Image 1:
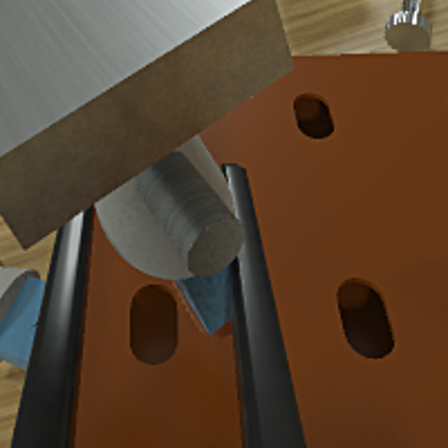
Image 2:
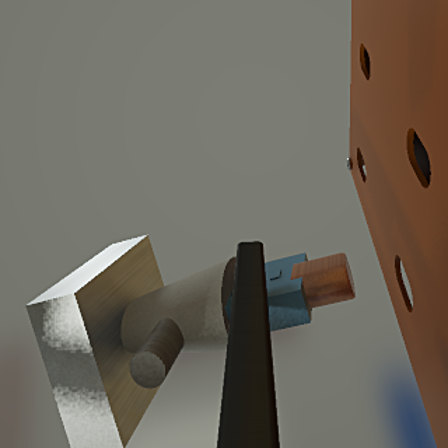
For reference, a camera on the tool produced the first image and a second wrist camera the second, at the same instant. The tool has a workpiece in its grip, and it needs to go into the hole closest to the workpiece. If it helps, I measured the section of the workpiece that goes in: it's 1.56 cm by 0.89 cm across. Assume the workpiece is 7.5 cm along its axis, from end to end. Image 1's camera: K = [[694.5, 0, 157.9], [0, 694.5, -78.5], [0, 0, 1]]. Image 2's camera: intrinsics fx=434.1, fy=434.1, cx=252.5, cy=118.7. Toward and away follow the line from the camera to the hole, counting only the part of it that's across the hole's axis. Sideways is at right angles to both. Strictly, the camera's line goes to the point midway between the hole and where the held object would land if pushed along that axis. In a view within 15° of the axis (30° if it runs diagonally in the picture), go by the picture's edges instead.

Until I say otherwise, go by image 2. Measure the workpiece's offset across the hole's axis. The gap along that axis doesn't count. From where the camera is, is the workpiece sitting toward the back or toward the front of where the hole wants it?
front
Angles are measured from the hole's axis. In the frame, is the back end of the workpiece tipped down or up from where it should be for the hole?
down
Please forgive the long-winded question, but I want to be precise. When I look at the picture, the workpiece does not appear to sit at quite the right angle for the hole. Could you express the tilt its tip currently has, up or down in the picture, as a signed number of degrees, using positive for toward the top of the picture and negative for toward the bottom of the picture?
+9°
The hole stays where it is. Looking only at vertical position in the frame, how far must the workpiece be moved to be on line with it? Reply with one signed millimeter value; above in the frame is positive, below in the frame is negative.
-3.0 mm
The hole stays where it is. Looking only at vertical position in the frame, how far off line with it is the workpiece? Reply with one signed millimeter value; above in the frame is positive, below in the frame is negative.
+3.0 mm
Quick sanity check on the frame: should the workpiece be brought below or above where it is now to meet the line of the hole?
Below
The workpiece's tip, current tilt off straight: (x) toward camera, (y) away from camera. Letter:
x
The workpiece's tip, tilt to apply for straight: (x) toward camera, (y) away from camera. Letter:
y
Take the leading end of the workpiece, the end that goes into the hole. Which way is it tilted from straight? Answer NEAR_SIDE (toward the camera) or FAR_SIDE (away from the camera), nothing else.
NEAR_SIDE
